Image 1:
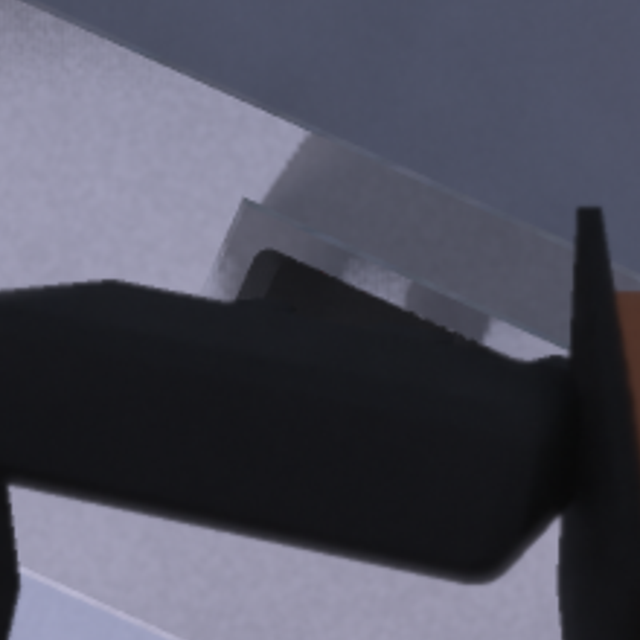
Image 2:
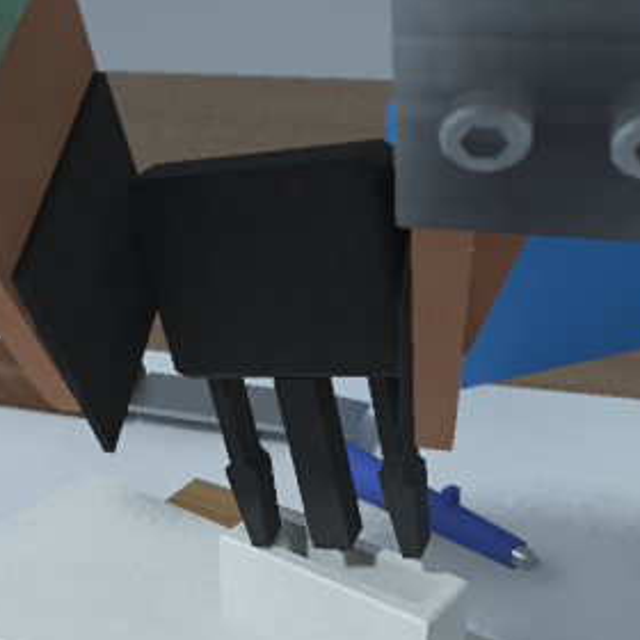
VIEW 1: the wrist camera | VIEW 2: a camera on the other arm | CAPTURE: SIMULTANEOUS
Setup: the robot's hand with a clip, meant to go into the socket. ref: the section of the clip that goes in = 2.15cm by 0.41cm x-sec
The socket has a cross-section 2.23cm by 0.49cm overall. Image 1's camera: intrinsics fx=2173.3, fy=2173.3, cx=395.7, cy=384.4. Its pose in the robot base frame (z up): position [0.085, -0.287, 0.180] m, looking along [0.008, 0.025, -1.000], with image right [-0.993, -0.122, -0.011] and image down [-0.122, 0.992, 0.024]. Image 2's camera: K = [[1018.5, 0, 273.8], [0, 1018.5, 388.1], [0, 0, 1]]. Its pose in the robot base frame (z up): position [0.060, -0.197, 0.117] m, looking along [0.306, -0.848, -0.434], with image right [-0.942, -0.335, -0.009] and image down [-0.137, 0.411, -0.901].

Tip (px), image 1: (414, 362)
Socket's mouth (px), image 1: (417, 360)
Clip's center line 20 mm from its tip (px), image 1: (333, 392)
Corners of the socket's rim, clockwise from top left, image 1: (260, 243), (608, 401), (574, 477), (225, 319)
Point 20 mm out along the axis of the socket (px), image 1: (416, 365)
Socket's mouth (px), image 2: (340, 556)
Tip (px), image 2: (339, 541)
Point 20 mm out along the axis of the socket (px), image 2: (343, 389)
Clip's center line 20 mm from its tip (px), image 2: (301, 376)
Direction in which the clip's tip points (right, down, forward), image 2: [0.21, 0.87, 0.44]
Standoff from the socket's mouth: 2.1 mm
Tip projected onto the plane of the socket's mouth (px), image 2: (338, 557)
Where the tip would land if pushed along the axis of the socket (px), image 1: (415, 362)

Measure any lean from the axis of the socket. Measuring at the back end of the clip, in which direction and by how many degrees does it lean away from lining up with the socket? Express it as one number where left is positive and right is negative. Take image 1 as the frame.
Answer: +11.2°

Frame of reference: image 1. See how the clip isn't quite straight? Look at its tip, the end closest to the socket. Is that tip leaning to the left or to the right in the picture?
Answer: Right

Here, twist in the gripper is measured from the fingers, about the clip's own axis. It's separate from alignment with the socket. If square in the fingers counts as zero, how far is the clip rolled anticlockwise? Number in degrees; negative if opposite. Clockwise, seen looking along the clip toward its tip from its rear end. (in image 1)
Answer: -10.2

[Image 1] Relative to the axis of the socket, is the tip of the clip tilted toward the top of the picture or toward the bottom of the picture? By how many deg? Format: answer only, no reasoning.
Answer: 3.3° up

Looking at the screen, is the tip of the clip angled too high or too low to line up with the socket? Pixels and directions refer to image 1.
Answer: Too high

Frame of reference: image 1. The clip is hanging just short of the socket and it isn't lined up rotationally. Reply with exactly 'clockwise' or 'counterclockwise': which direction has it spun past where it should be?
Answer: counterclockwise

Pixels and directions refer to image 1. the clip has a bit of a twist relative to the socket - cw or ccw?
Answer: ccw

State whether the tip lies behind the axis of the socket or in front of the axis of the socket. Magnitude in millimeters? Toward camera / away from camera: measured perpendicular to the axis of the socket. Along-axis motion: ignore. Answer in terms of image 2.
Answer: 0.1 mm in front
